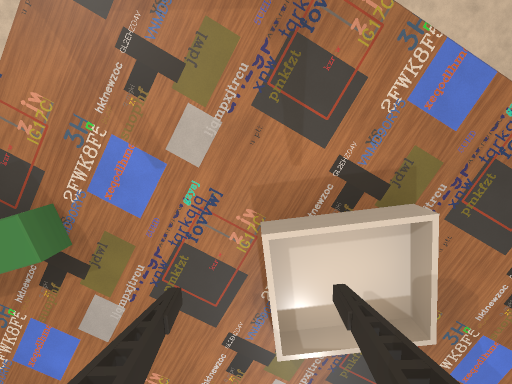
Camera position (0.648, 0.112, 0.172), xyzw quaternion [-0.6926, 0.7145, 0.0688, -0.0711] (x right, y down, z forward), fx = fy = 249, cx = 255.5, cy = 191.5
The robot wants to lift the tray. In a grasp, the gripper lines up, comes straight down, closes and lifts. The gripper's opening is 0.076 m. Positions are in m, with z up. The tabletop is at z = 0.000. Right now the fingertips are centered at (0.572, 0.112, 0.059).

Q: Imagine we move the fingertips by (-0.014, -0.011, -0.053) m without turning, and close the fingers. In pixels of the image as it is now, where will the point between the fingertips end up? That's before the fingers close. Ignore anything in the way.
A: (272, 266)

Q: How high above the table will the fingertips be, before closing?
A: 0.006 m

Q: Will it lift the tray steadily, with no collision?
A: Yes.

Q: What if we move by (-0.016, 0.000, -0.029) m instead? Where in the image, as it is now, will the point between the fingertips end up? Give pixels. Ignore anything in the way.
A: (257, 289)

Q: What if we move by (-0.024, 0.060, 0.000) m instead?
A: (145, 338)

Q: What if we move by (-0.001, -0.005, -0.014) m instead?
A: (266, 281)

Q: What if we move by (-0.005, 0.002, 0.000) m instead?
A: (254, 303)

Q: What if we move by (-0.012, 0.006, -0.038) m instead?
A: (248, 276)

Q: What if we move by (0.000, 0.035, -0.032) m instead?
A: (201, 265)
